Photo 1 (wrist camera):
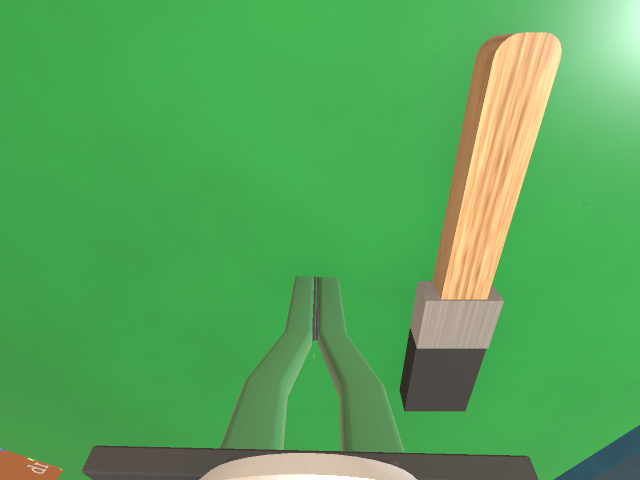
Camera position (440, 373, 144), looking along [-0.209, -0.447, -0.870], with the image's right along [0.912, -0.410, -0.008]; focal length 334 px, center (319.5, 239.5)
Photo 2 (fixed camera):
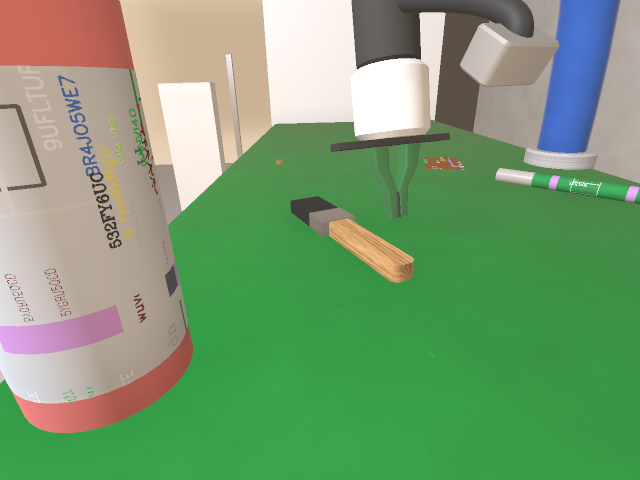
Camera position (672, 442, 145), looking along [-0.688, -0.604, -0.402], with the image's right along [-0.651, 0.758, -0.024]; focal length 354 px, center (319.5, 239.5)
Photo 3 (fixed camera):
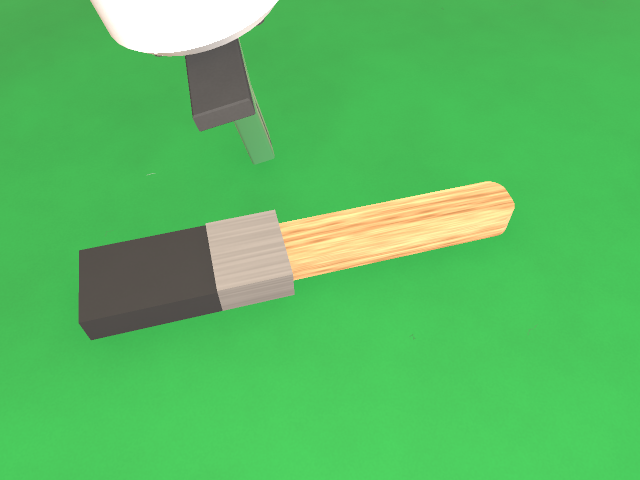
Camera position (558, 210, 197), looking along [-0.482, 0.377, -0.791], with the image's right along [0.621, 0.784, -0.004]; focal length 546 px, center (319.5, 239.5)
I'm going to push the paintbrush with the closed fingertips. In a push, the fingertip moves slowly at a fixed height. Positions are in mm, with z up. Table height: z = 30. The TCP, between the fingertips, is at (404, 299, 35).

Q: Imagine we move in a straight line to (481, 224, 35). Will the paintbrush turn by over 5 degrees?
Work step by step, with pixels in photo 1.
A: The push goes from (316, 284) to (536, 349).
In photo 1, it goes mostly right.
The center of mass is at (459, 288).
The push's line passes below the center of mass.
Pushing right, below the center of mass, turns it counterclockwise.
Answer: Yes.
